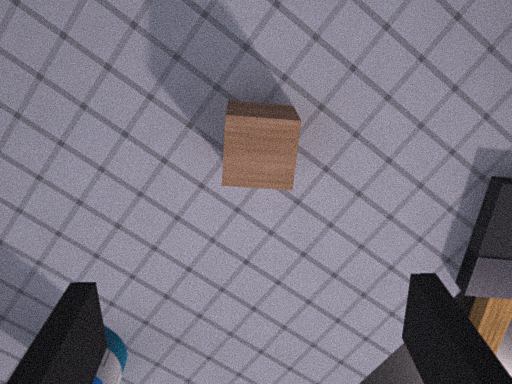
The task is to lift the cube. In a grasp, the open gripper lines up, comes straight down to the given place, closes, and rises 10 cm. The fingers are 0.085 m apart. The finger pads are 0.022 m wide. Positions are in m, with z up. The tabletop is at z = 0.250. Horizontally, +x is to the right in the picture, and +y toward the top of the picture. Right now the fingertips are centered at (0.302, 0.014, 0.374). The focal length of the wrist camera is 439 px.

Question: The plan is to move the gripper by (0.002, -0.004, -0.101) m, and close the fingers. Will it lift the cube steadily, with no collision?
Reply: Yes.
